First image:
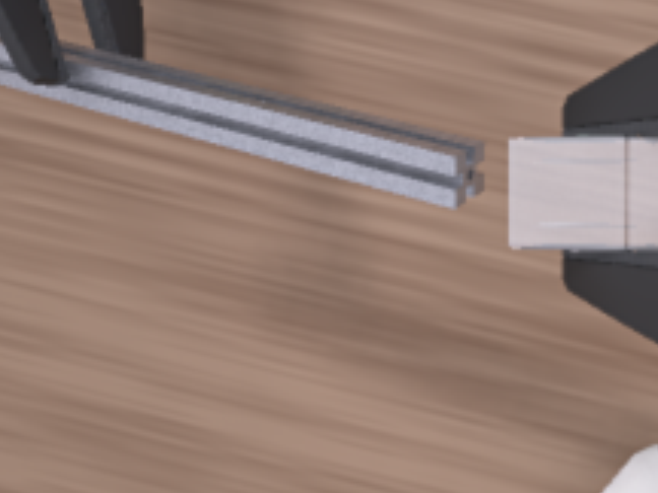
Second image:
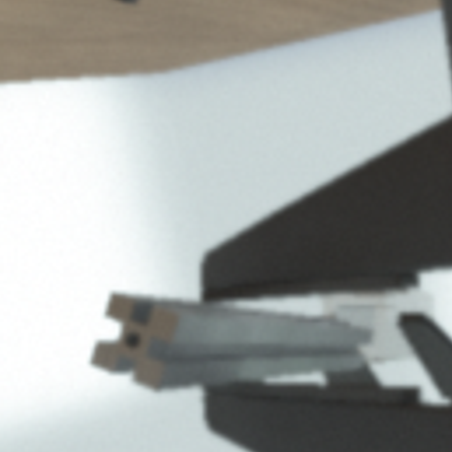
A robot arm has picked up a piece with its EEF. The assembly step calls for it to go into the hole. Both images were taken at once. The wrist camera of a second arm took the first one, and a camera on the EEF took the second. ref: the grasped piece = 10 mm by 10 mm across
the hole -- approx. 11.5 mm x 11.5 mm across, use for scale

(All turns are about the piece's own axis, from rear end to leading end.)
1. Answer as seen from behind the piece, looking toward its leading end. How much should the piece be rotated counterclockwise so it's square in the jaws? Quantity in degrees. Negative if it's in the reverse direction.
20
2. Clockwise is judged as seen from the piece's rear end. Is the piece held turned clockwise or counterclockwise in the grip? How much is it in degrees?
clockwise, 20°
